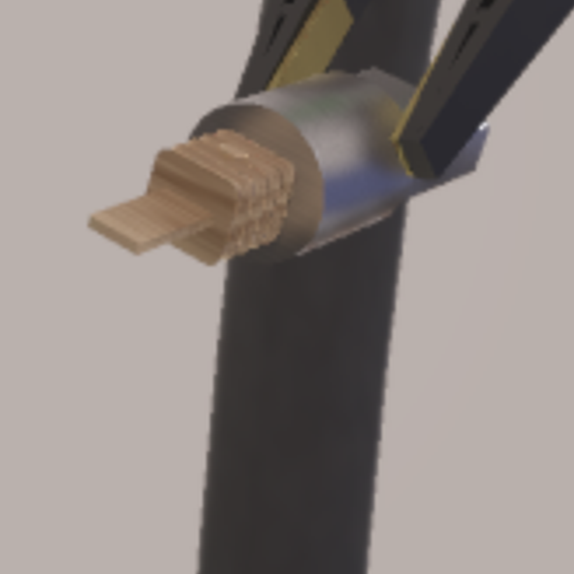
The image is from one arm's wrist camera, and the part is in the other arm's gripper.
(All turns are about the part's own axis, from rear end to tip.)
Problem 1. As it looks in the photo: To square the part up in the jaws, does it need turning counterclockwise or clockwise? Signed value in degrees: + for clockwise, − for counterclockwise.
-22
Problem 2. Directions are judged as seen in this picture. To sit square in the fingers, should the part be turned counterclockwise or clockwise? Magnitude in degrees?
counterclockwise, 22 degrees
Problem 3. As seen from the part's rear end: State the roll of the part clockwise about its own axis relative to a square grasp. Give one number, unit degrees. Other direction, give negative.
-22
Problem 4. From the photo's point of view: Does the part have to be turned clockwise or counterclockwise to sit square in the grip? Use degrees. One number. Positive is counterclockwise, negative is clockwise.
22
